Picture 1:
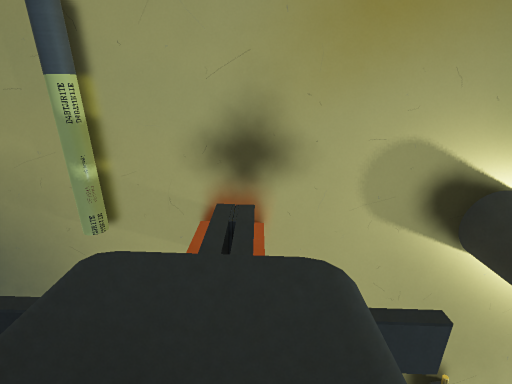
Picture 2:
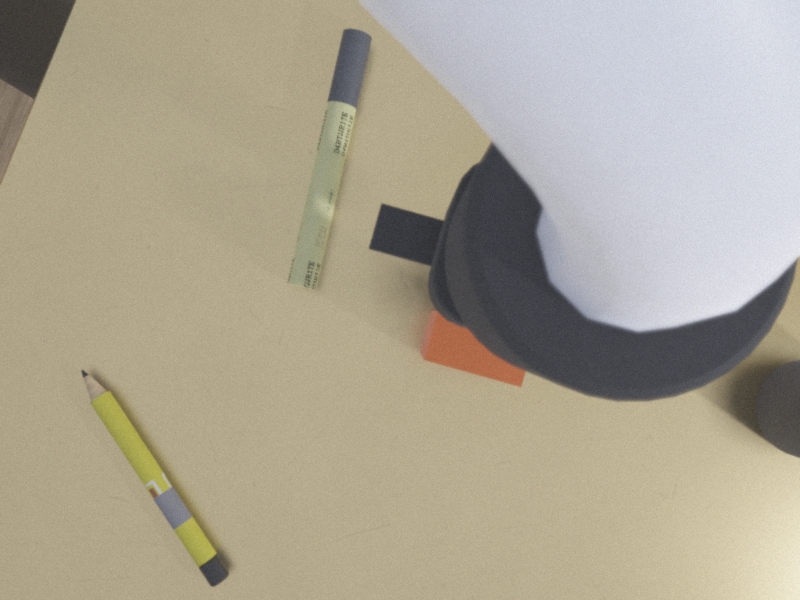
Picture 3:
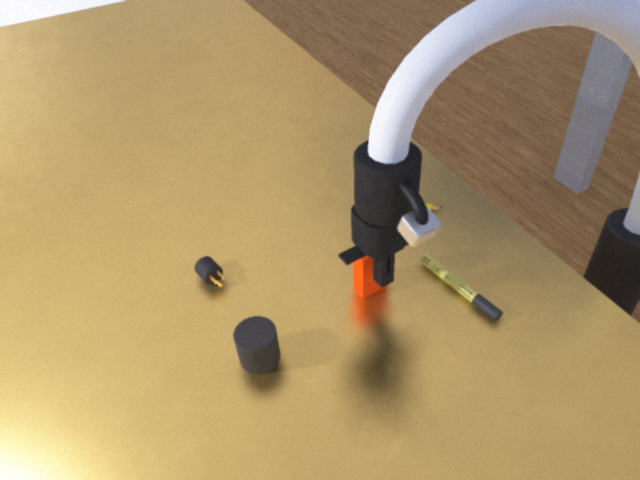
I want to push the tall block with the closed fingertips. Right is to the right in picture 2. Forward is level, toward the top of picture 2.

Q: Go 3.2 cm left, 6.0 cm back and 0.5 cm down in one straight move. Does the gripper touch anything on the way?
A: Yes
